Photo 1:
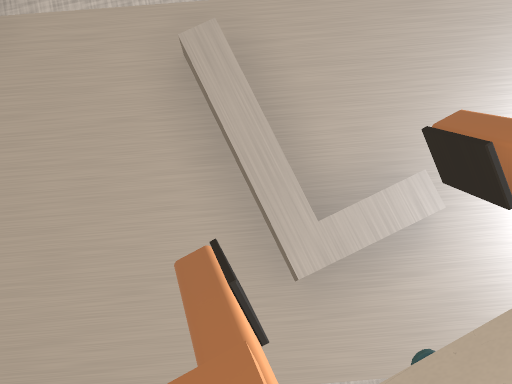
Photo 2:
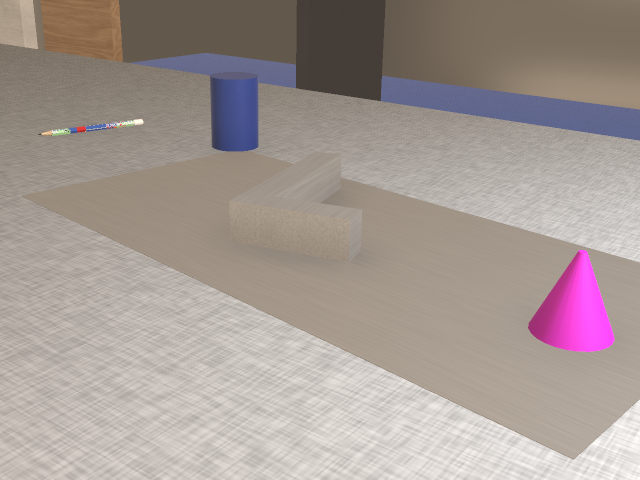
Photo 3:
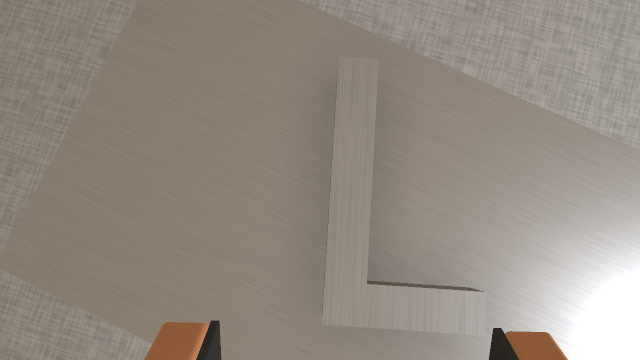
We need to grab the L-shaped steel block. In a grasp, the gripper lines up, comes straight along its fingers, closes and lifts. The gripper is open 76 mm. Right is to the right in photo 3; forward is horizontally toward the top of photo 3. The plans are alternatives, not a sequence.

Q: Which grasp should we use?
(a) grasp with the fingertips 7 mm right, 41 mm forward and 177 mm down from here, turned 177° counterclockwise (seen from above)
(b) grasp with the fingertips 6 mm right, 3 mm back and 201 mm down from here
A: (a)

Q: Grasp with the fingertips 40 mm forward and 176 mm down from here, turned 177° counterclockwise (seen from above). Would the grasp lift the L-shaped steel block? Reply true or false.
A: true

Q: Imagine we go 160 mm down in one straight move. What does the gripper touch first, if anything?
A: The L-shaped steel block

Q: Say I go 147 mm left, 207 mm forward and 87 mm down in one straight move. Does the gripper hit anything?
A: No

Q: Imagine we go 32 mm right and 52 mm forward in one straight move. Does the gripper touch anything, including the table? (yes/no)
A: no
